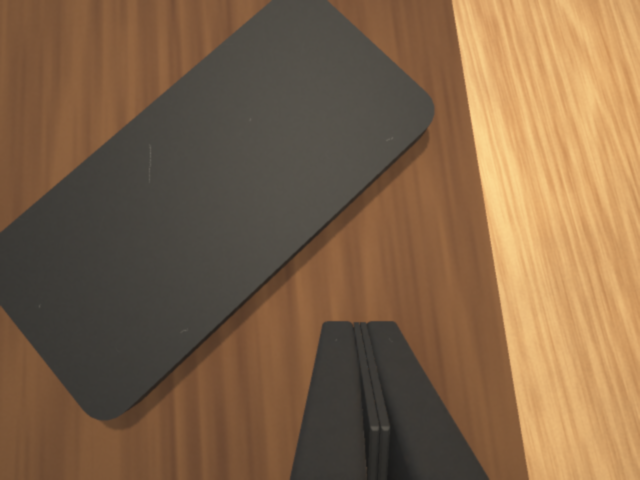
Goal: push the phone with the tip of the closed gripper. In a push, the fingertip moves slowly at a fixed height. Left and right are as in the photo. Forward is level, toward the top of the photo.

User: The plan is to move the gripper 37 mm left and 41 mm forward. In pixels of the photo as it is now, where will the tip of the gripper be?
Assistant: [244, 224]

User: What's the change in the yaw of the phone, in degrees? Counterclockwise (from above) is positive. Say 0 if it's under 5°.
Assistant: 0

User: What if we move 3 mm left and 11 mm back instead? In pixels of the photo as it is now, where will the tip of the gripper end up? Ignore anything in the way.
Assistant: [350, 387]

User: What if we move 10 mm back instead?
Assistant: [359, 385]

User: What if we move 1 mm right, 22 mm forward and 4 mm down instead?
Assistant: [360, 281]
